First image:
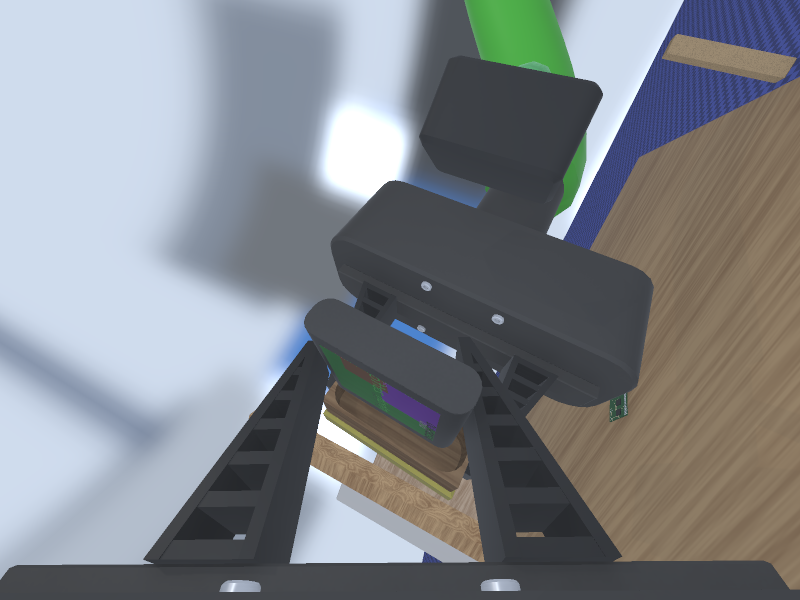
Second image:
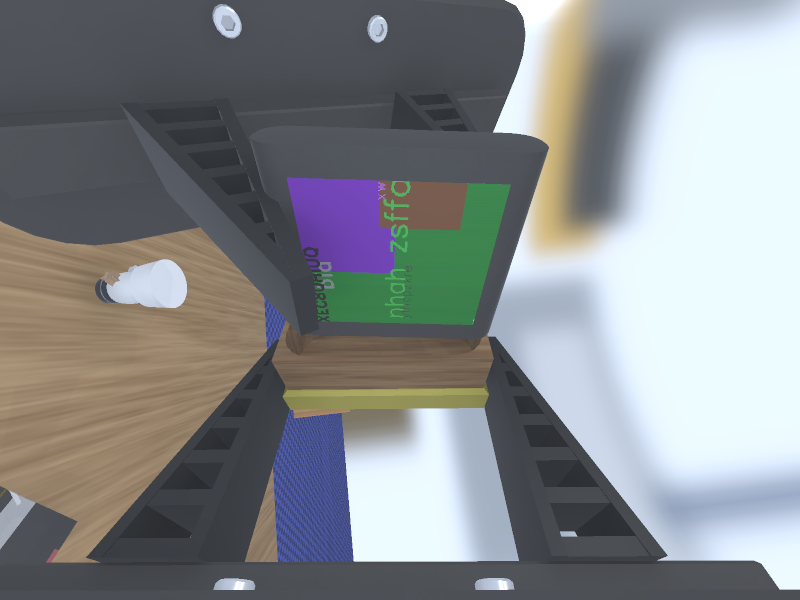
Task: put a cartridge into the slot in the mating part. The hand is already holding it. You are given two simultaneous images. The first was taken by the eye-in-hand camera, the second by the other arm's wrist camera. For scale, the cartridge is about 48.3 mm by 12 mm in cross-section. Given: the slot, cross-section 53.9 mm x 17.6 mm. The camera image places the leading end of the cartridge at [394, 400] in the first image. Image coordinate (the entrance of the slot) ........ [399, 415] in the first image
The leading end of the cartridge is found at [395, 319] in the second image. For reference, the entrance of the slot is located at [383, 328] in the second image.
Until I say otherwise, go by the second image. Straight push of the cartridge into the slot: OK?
No. Tilt the cartridge's tail end 3° left and 3° towards the camera, pivoting on its leading end. Shift the cartridge 3 mm left and 2 mm away from the camera. Then push it straight in.

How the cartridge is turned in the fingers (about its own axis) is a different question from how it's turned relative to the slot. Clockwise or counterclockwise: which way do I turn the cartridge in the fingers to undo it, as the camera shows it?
counterclockwise

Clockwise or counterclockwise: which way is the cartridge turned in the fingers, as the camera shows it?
clockwise
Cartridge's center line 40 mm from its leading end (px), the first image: [387, 353]
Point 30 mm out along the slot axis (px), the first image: [403, 385]
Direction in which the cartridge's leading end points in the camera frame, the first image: [0.03, 0.57, 0.82]
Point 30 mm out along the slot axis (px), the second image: [375, 236]
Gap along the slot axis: 6 mm
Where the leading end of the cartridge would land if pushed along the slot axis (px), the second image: [396, 334]
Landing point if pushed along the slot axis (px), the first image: [394, 405]

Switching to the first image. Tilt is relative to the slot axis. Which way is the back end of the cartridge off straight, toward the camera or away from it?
Toward the camera, by 2°.

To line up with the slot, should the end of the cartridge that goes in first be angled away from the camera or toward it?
toward
